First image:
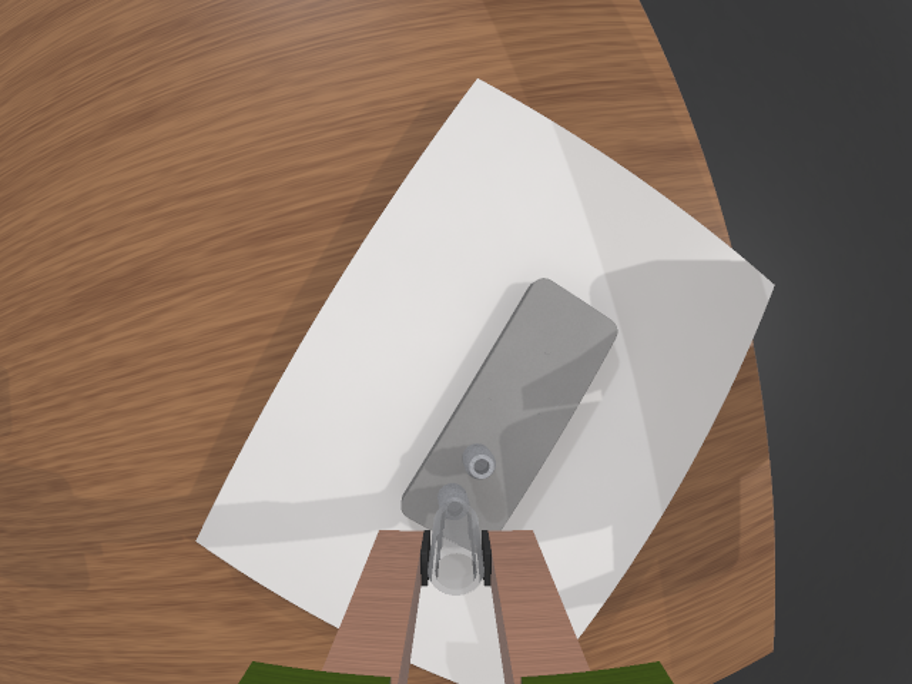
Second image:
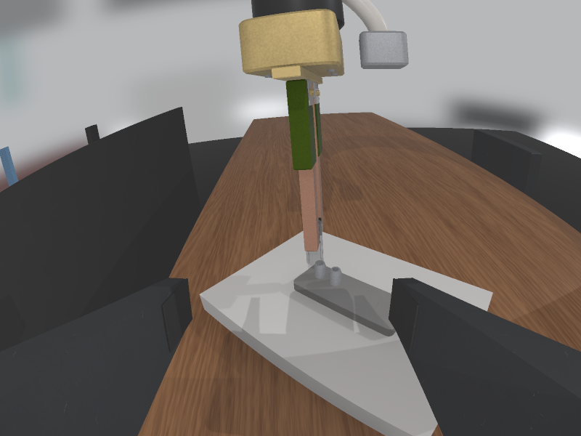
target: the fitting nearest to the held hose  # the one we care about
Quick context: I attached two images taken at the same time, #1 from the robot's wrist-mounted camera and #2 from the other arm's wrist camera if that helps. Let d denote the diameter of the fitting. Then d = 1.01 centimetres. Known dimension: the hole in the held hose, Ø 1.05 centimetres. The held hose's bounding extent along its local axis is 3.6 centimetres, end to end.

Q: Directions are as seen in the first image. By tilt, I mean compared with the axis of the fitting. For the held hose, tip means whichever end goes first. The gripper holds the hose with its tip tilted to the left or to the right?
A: The tip is tilted to the right.
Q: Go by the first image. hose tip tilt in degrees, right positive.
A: 4.3
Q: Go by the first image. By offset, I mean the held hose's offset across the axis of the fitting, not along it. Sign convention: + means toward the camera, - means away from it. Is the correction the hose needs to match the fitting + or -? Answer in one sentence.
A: The correction is +.
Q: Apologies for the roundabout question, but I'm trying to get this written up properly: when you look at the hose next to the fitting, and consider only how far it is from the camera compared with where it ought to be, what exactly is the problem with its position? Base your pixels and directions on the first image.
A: It's too far from the camera
